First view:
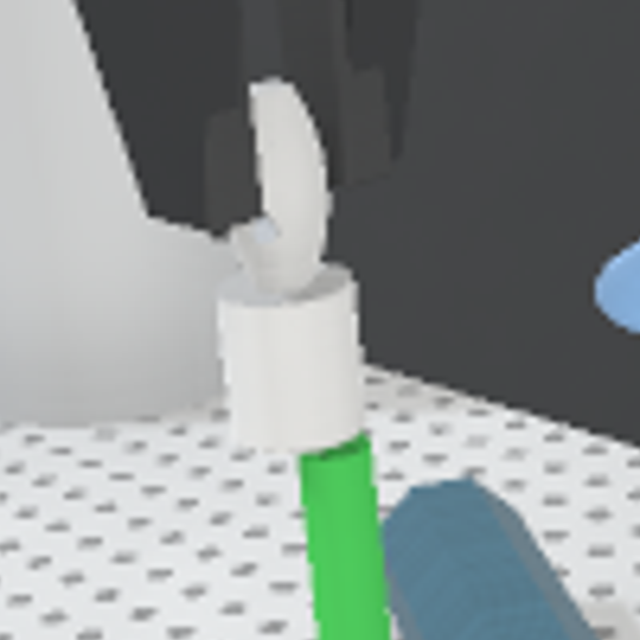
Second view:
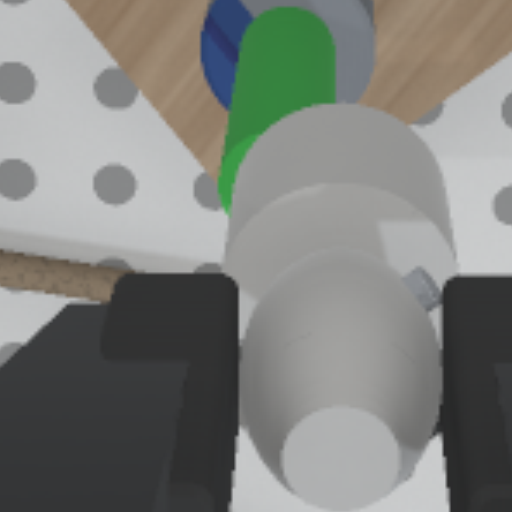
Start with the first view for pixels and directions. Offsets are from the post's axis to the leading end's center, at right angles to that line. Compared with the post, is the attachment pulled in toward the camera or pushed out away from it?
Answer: Pulled in
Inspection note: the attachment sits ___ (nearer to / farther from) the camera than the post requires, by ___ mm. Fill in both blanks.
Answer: Nearer to, 3.0 mm
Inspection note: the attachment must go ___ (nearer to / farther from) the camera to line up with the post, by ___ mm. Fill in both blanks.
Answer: Farther from, 3.0 mm
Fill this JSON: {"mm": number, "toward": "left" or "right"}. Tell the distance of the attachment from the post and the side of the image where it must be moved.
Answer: {"mm": 3.8, "toward": "right"}
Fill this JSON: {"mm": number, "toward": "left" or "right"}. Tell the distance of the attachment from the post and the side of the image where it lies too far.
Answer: {"mm": 3.8, "toward": "left"}
